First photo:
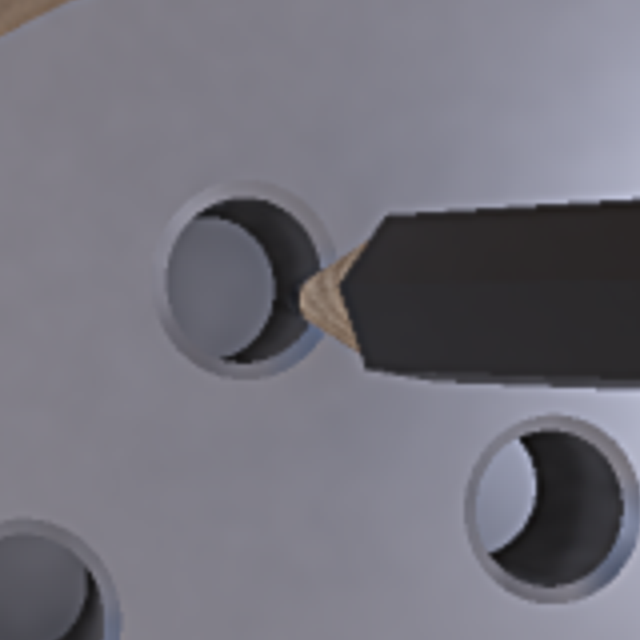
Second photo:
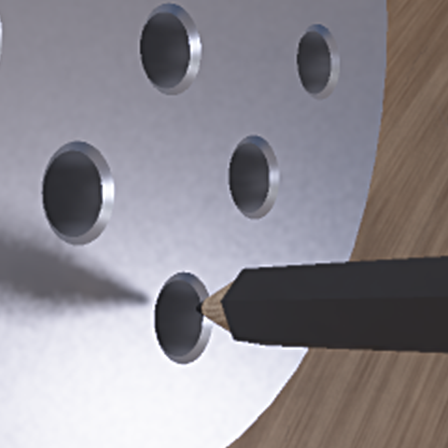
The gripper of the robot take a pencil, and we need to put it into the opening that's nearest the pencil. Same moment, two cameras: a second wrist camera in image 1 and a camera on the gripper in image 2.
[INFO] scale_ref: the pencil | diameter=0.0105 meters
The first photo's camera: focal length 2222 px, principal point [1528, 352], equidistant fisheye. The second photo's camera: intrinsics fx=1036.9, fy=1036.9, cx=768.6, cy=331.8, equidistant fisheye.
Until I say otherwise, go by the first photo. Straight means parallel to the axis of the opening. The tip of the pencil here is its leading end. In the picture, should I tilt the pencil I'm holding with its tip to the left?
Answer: No
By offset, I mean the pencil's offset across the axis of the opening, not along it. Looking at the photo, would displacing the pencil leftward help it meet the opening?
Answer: Yes
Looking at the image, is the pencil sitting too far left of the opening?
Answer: No
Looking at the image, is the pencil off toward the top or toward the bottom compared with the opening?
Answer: It's off toward the bottom of the image.
